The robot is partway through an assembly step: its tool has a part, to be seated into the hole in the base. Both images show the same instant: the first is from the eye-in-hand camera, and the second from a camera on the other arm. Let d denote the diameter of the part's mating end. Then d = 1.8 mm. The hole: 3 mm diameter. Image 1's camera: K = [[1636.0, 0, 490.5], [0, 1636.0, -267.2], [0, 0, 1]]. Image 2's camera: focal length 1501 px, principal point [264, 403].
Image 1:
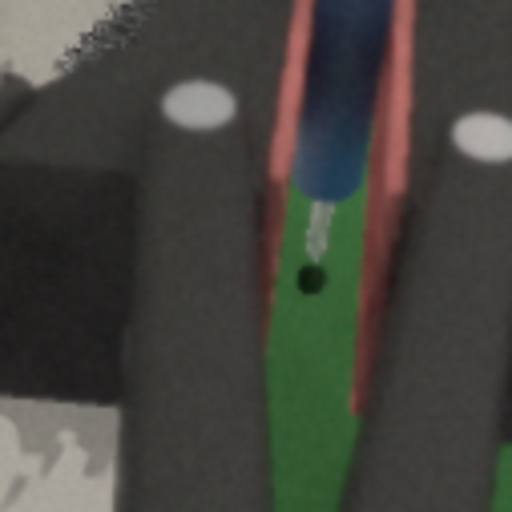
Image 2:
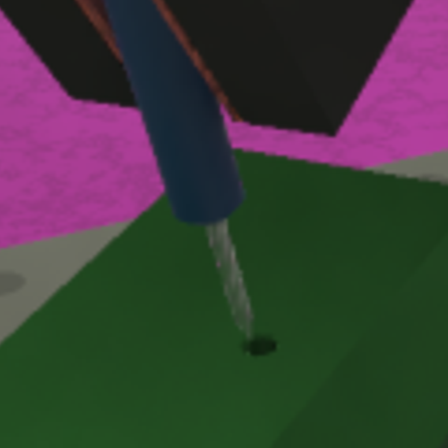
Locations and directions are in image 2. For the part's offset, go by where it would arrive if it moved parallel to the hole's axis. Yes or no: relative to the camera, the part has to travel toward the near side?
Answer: No

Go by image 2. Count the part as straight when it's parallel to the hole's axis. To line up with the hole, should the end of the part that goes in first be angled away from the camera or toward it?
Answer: toward

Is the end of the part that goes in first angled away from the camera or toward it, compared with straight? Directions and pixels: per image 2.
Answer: away

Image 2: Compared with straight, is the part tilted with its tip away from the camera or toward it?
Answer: It's tilted with its tip away from the camera.

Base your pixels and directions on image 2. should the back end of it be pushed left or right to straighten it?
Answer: right

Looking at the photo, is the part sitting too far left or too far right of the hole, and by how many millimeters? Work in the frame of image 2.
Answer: Too far left, 1 mm

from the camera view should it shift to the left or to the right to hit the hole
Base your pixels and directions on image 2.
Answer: to the right
